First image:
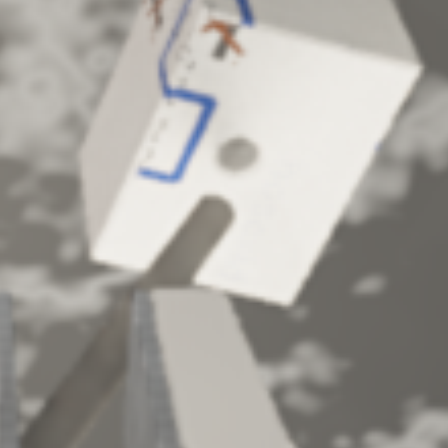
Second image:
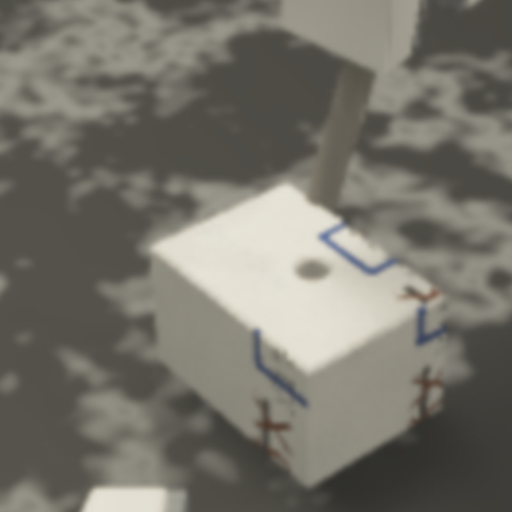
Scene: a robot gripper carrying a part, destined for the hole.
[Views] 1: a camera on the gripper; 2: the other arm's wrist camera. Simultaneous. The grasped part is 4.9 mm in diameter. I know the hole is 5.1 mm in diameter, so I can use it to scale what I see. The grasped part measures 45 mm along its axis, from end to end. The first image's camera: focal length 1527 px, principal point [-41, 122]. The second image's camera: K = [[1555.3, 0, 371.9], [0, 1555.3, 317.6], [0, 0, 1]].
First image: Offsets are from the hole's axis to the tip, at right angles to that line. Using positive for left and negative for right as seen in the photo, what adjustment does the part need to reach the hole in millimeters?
-4 mm

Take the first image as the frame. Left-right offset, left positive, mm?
4 mm

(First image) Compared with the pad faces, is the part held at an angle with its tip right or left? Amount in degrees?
Right, 31°
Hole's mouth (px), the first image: [238, 157]
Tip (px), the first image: [216, 211]
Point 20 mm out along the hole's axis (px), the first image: [267, 268]
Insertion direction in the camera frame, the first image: [0.00, -0.57, 0.82]
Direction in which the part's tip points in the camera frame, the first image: [0.51, -0.49, 0.71]
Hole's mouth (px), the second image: [312, 268]
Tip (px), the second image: [319, 205]
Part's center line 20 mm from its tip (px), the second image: [359, 72]
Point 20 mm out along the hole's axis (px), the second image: [313, 154]
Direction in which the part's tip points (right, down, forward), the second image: [-0.29, 0.93, 0.21]
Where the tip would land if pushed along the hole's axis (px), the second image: [319, 252]
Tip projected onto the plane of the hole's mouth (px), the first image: [206, 165]
